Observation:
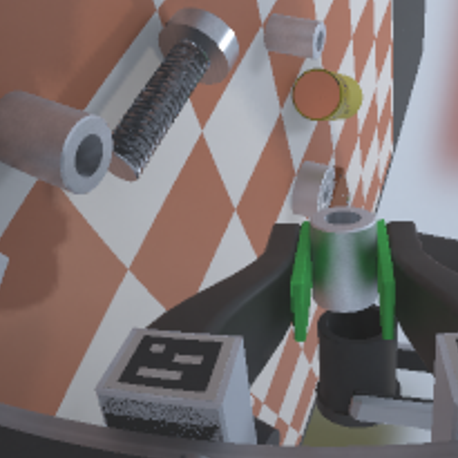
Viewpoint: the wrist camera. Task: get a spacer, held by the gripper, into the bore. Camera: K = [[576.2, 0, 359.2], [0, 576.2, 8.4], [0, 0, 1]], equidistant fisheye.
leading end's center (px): [345, 295]
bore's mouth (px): [357, 322]
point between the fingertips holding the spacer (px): [344, 245]
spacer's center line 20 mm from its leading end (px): [343, 225]
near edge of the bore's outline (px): [358, 339]
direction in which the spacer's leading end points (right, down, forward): [0.02, 1.00, 0.03]
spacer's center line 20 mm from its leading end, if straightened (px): [343, 226]
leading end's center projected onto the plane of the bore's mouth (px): [346, 346]
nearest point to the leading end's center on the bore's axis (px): [356, 273]
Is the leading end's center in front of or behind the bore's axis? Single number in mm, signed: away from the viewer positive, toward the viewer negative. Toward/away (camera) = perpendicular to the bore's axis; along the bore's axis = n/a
-12
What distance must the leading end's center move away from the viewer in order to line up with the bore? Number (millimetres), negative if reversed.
12
